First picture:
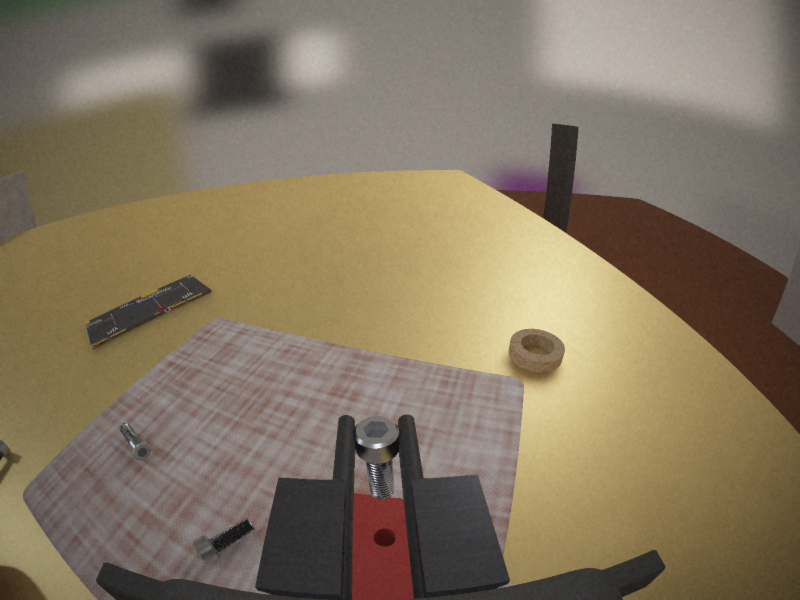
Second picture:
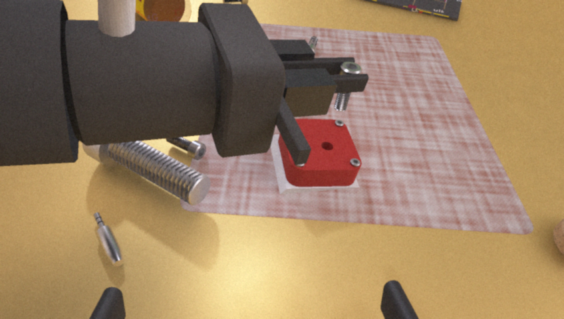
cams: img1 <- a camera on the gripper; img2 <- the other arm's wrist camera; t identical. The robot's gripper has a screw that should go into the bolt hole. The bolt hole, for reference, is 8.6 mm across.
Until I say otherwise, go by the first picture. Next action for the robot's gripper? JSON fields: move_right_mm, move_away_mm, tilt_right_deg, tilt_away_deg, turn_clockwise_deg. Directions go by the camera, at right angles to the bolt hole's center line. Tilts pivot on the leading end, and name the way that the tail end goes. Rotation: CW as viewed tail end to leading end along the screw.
{"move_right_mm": -0.1, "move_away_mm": 0.0, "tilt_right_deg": 2, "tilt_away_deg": 1, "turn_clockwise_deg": 0}
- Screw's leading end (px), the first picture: [382, 490]
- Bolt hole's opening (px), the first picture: [384, 537]
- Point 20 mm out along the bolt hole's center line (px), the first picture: [383, 510]
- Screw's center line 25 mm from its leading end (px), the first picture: [376, 439]
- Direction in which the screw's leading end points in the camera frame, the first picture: [0.03, 0.91, 0.42]
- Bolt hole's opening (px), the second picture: [327, 146]
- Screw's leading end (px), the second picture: [339, 108]
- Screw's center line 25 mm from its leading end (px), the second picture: [349, 72]
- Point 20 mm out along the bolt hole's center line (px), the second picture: [334, 123]
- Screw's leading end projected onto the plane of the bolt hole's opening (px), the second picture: [327, 146]
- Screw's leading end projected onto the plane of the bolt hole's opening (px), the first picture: [385, 537]
